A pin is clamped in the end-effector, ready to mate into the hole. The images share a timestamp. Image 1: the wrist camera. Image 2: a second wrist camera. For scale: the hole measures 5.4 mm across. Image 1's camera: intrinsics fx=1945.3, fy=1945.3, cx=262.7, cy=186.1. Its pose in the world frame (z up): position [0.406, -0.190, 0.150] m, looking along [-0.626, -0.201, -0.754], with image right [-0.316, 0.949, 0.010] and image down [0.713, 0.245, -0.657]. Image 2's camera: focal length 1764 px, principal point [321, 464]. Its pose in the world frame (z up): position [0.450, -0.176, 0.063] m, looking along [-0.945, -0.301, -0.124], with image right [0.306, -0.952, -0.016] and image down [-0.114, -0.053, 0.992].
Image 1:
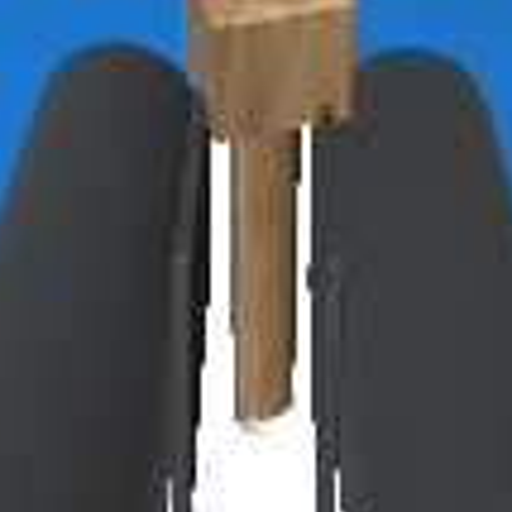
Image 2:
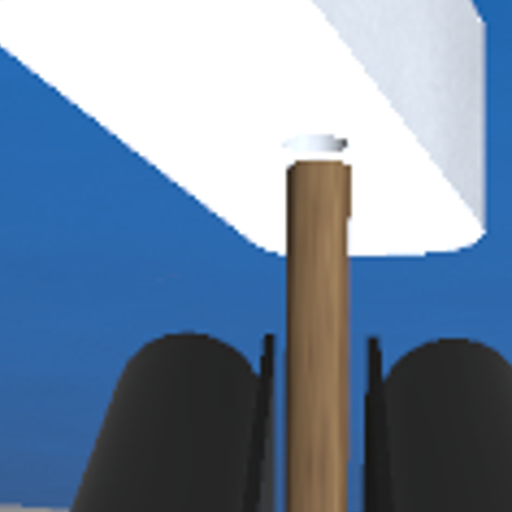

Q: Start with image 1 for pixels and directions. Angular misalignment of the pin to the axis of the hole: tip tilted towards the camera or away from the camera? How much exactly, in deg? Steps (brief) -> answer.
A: Tip at [263, 394]
30 mm back along its center line: [265, 126]
If it were straight, that would be at [267, 140]
The difference has a component of 14.4 px away from the camera
At about 10.77 px/mm, that's 14.4 / 10.77 = 1.3 mm
Its rear end leans asin(1.3 / 30) = 2° that way, so its tip points towards the camera
Answer: towards, 2°
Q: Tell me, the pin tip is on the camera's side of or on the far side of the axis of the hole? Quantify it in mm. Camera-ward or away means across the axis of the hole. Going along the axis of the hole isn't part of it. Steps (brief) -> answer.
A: Image 1: tip at [263, 394], hole at [266, 411]
Image 2: tip at [319, 166], hole at [315, 144]
Let g be the gap along the axis, d the offset away from image 1's camera, and s the offset to the right in image 1
s ≈ -0.3 mm
In image 1 it looks 1.3 mm out along the axis: 0.57 g + 0.82 d = 1.3
In image 2 it looks 1.8 mm out along the axis: 0.95 g + 0.3 d = 1.8
Solving: g = 1.8 mm, d = 0.3 mm
Answer: far side, 0.3 mm
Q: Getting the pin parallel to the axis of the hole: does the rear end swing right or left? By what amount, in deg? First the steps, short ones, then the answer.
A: Tip at [263, 394]
30 mm back along its center line: [265, 126]
If it were straight, that would be at [267, 140]
The difference has a component of 2.6 px left
At about 14.64 px/mm, that's 2.6 / 14.64 = 0.2 mm
Its rear end leans asin(0.2 / 30) = 0° that way
Answer: 0°
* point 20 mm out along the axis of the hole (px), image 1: [269, 253]
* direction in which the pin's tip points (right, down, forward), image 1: [0.00, 0.69, 0.72]
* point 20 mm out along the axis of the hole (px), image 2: [311, 393]
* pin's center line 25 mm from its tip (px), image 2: [315, 481]
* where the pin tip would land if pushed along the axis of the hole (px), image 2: [319, 145]
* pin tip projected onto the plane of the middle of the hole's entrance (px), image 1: [262, 407]
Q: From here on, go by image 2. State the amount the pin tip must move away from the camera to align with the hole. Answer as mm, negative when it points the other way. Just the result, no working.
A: -0.4
